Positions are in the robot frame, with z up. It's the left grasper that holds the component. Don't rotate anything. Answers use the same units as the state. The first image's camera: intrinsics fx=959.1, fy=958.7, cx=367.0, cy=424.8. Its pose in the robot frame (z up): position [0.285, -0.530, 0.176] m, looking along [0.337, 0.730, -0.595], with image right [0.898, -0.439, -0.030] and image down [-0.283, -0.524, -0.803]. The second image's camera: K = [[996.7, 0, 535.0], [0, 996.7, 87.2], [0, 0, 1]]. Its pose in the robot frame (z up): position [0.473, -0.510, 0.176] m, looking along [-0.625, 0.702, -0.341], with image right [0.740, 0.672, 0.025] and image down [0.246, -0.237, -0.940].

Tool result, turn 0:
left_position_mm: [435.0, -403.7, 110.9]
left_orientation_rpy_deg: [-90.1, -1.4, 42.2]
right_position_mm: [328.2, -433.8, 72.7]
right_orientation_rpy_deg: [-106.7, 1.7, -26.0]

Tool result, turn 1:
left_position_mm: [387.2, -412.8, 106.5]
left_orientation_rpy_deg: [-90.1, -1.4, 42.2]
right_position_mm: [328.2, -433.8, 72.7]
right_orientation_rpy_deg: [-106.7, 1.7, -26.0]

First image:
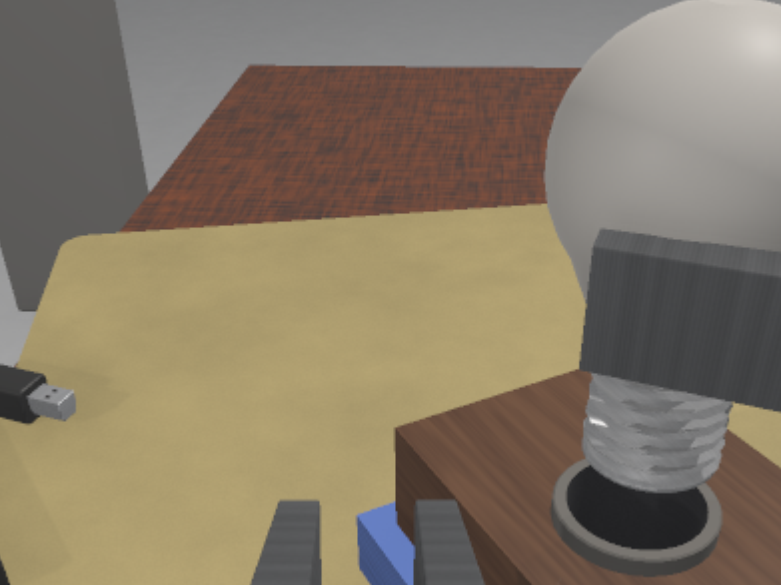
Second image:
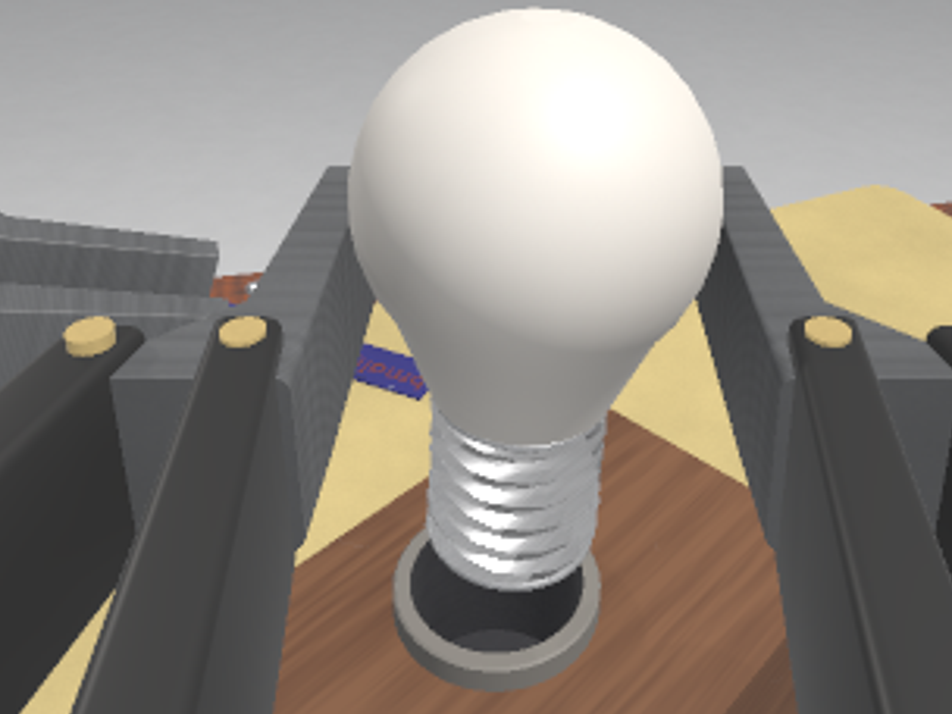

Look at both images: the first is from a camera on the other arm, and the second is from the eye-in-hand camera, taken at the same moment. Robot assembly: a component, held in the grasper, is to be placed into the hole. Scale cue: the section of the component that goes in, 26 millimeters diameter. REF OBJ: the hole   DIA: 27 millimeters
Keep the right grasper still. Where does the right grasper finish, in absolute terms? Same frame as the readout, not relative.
[328.2, -433.8, 72.7]
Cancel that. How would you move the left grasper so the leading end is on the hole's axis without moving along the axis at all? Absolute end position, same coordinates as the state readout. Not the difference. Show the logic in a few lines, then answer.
Now at [387.2, -412.8, 106.5]
Move by [-1.8, -0.9, 0.0]
x: 387.2 - 1.8 = 385.4
y: -412.8 - 0.9 = -413.7
z: 106.5 + 0.0 = 106.5
Answer: [385.4, -413.7, 106.5]
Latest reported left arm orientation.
[-90.1, -1.4, 42.2]
